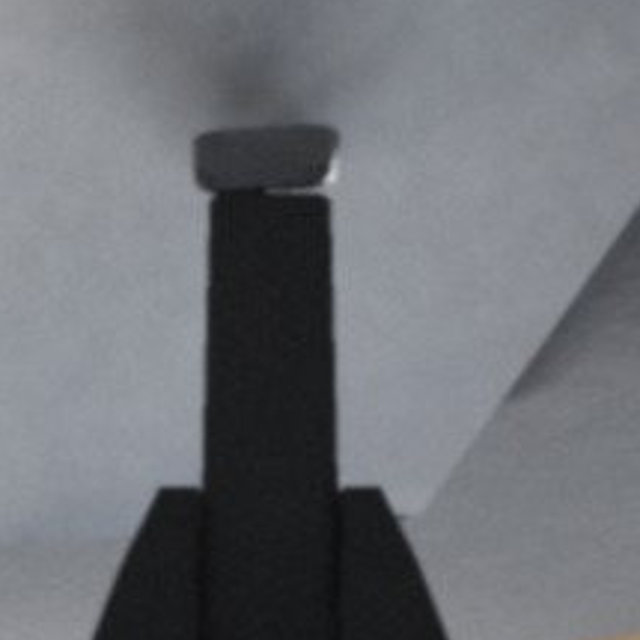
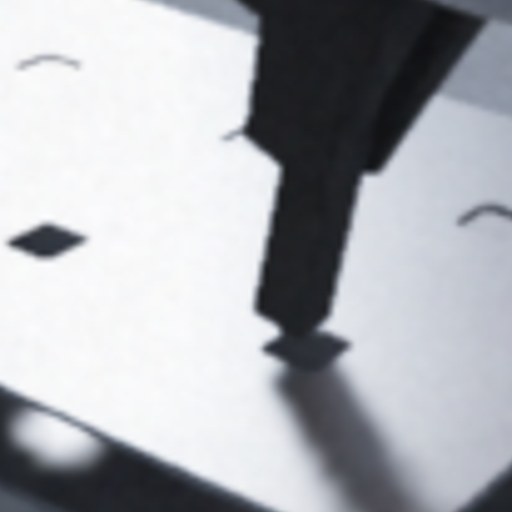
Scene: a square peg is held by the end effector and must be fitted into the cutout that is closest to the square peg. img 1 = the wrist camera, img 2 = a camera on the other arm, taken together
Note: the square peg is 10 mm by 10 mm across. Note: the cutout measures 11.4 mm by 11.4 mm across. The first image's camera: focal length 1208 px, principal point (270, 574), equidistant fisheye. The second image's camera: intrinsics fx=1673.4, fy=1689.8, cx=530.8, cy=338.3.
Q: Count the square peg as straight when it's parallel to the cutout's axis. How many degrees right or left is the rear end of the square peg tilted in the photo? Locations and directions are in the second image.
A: 10.2° right.
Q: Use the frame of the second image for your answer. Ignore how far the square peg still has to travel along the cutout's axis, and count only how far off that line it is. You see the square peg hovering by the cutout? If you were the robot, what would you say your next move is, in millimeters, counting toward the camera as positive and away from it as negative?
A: +1.8 mm
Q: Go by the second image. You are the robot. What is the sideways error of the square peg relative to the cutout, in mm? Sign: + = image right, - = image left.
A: -2.4 mm
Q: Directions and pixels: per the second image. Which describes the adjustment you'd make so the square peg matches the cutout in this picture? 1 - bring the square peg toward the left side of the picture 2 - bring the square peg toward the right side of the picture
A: 2
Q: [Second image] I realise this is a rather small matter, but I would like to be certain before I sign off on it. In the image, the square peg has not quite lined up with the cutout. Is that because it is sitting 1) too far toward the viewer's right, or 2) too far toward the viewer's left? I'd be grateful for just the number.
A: 2
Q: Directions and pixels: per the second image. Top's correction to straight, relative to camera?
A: 2.9° away from the camera.
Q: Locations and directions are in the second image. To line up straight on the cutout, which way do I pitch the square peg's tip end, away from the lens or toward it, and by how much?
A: Toward the lens, 2.9°
